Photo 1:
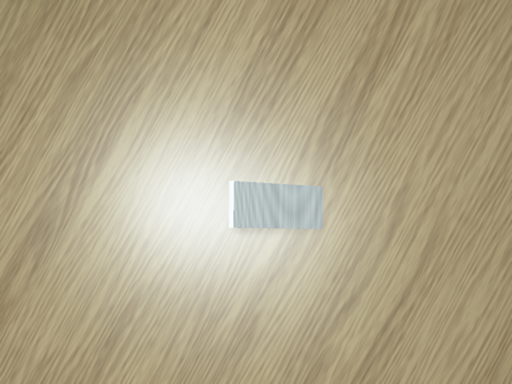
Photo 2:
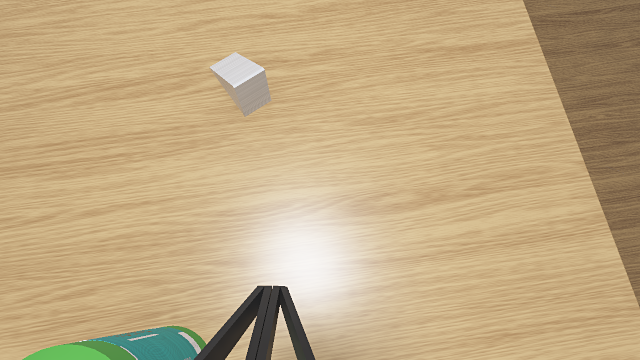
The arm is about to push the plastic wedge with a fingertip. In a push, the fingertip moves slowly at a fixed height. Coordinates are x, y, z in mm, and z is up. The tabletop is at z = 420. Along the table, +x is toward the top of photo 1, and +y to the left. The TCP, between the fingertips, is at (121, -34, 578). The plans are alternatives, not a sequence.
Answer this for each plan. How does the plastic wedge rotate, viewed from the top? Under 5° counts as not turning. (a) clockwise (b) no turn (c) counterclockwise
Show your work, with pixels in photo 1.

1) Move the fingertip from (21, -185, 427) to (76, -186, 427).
Center of mass: (264, 206)
Path: (276, 290) to (278, 187)
Looking along the push, its line passes 7 mm right of the center of mass.
Pushing on the right turns it counterclockwise.
Answer: c

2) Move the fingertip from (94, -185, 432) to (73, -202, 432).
Center of mass: (264, 206)
Path: (275, 154) to (308, 193)
Looking along the push, its line passes 22 mm left of the center of mass.
Pushing on the left turns it clockwise.
Answer: a
